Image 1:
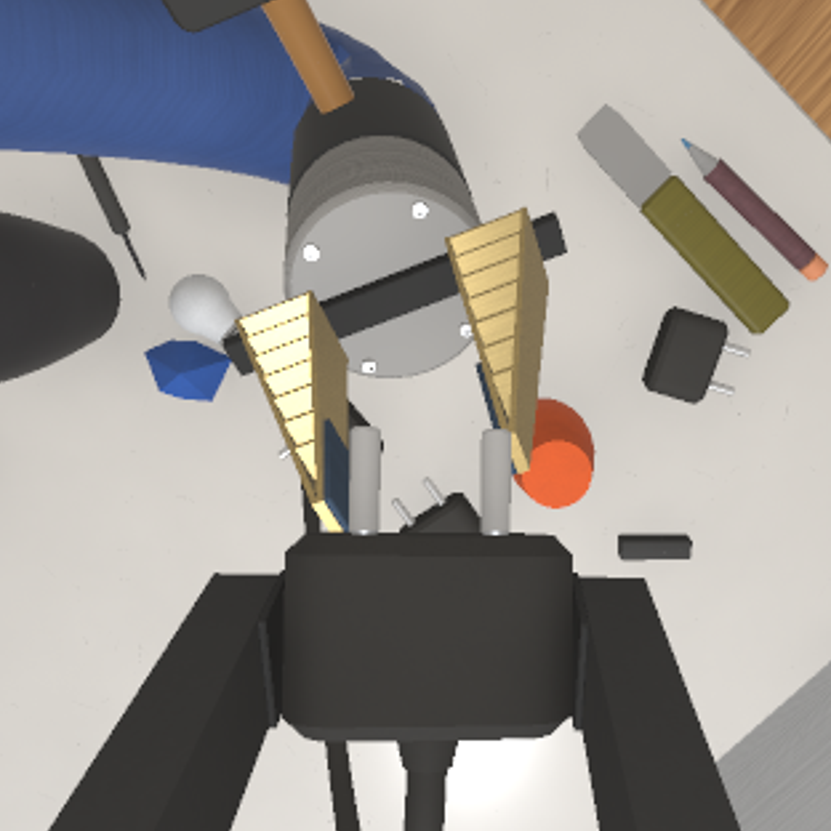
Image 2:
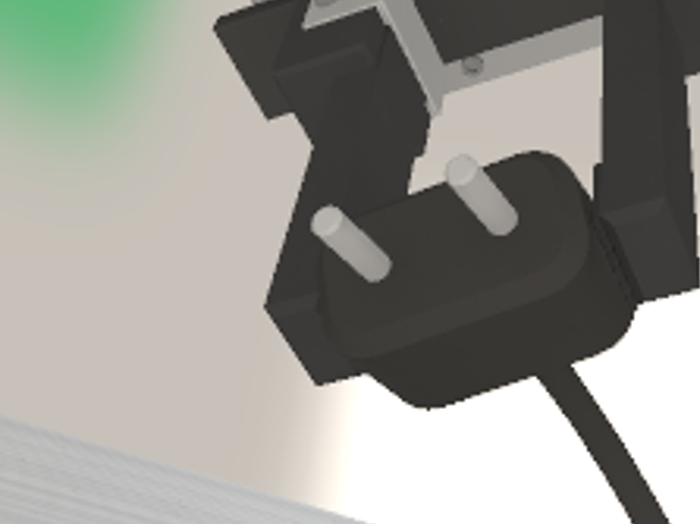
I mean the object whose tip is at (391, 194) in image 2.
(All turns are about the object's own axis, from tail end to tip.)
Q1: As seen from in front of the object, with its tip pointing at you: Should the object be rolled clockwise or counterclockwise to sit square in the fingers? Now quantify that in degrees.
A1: Clockwise, 5°

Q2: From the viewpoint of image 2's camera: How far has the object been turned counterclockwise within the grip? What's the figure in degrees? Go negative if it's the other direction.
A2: 5

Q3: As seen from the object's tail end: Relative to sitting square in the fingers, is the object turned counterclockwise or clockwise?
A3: Clockwise

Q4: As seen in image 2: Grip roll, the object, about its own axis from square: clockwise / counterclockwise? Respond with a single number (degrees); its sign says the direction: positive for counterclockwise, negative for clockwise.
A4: 5

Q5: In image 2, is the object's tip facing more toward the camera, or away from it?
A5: Toward
